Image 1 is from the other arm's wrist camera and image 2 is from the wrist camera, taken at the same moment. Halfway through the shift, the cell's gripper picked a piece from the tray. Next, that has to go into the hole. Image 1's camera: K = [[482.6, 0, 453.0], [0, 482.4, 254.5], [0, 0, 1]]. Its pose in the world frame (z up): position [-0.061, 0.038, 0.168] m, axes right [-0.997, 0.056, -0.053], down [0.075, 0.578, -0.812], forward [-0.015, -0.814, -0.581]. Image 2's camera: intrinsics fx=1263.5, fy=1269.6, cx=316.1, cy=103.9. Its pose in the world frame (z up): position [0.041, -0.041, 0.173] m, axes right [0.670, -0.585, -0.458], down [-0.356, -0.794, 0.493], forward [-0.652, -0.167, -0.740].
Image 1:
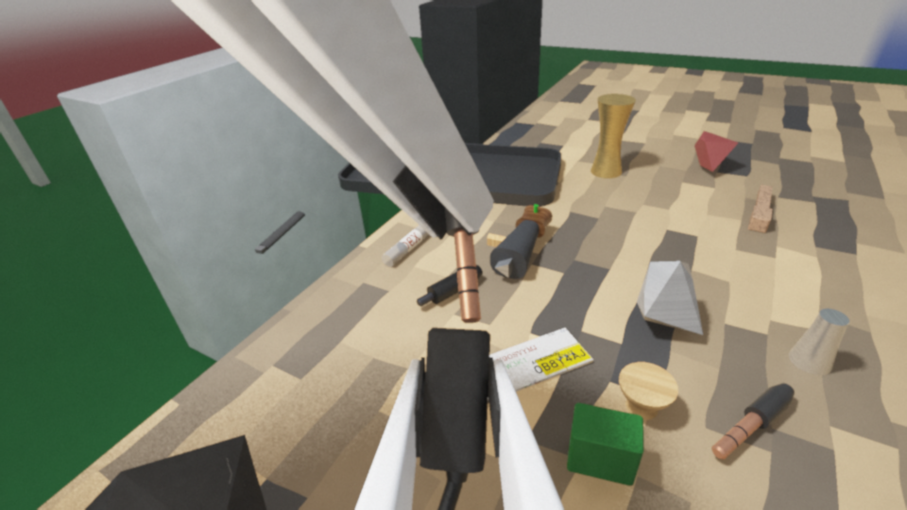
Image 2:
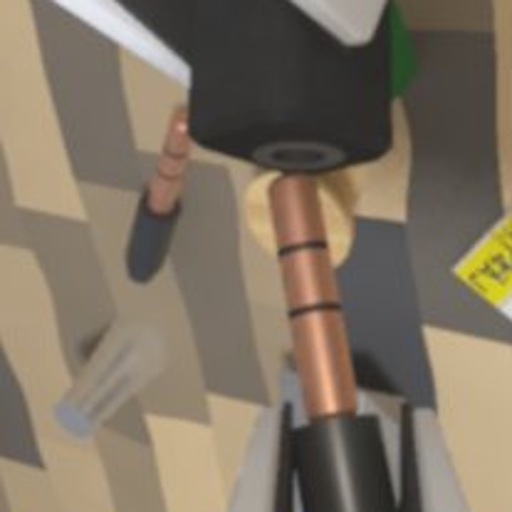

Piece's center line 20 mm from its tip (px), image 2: [318, 337]
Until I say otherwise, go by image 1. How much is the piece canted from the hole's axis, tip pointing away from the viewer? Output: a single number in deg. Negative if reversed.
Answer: -7.1
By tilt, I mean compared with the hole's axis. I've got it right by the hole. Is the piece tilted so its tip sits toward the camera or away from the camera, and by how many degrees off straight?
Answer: Tip toward the camera, 7.1°
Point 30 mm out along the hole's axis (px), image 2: [295, 406]
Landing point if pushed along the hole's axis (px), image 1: [471, 329]
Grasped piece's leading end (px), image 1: [471, 322]
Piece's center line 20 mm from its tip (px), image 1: [465, 261]
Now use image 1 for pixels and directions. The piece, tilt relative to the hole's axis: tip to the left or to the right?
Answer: Right
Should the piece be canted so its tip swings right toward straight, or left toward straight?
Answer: Left
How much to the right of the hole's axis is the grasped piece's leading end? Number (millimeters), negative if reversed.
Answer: 2.1
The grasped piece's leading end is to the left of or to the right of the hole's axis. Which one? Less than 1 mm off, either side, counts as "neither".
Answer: Right
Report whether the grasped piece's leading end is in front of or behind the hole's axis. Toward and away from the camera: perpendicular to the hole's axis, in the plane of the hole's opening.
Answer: Behind
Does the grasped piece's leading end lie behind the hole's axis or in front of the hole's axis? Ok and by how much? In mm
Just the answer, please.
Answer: 0.7 mm behind
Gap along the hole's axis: 2.2 mm
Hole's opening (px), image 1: [464, 329]
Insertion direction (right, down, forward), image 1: [-0.05, 0.99, -0.15]
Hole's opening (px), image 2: [298, 156]
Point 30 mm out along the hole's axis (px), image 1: [469, 234]
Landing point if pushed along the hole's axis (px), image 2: [290, 160]
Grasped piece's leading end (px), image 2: [290, 177]
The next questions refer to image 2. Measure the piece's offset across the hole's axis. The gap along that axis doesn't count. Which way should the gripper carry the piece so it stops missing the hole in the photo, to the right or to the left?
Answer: It should carry it to the right.
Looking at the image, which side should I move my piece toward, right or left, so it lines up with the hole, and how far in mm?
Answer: Right, 1.0 mm
